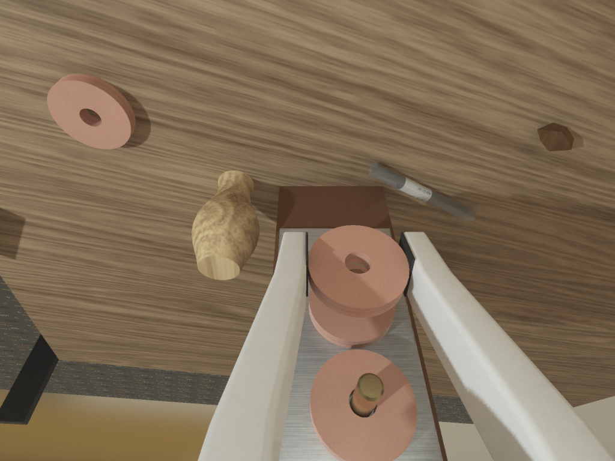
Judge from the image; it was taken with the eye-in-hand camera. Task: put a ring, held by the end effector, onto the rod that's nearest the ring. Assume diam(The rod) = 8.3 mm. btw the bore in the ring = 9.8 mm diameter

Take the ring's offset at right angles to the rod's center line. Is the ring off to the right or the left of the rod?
It's off to the left.
